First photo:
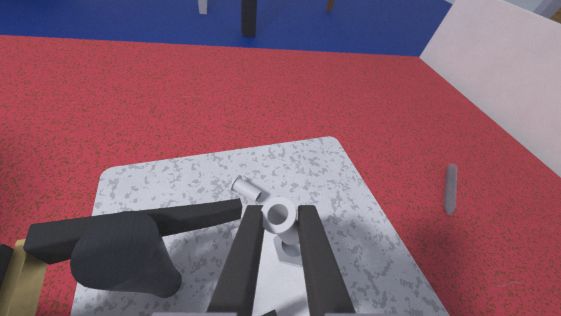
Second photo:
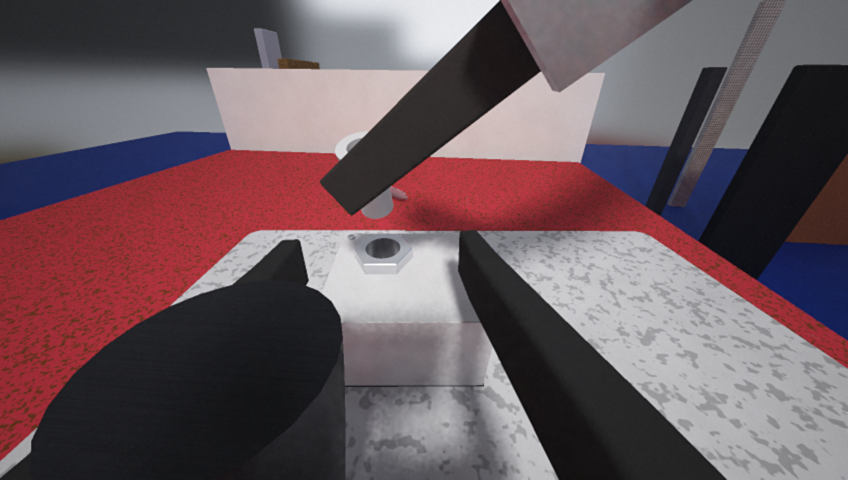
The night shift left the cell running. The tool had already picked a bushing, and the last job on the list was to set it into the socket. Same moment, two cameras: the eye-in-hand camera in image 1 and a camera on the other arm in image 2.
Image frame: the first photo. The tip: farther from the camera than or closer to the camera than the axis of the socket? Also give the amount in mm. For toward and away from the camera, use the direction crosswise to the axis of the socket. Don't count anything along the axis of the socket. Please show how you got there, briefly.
The first photo: tip at [291, 232], socket at [293, 243]
The second photo: tip at [377, 206], socket at [383, 247]
Let g be the gap along the axis, d the offset away from the first photo's camera, and s the offset to the right in the first photo
s ≈ -3.8 mm
In the first photo it looks 5.9 mm out along the axis: 0.29 g + 0.96 d + 0.03 s = 5.9
In the second photo it looks 19.8 mm out along the axis: 0.81 g + 0.41 d + 0.43 s = 19.8
Solving: g = 27.5 mm, d = -2.0 mm
Final answer: 2.0 mm closer

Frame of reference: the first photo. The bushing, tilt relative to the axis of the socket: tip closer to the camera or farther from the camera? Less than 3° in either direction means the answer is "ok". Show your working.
Tip at [291, 232]
30 mm back along its center line: [279, 216]
If it were straight, that would be at [295, 214]
The difference has a component of 5.3 px closer to the camera
At about 1.69 px/mm, that's 5.3 / 1.69 = 3.1 mm
Its rear end leans asin(3.1 / 30) = 6° that way, so its tip points farther from the camera
Final answer: Farther

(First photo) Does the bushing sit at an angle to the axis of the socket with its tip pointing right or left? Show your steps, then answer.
Tip at [291, 232]
30 mm back along its center line: [279, 216]
If it were straight, that would be at [295, 214]
The difference has a component of 15.1 px left
At about 1.79 px/mm, that's 15.1 / 1.79 = 8.4 mm
Its rear end leans asin(8.4 / 30) = 16° that way, so its tip points right
Final answer: Right

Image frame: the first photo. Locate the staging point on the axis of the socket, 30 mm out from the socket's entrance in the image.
[297, 230]

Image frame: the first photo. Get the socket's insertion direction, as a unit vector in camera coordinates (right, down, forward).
[-0.04, 0.61, 0.79]

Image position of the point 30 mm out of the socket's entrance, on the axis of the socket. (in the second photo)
[378, 198]

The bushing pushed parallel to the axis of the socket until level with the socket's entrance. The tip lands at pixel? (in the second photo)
[381, 252]

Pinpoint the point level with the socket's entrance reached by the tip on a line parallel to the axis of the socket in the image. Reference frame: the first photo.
[288, 245]
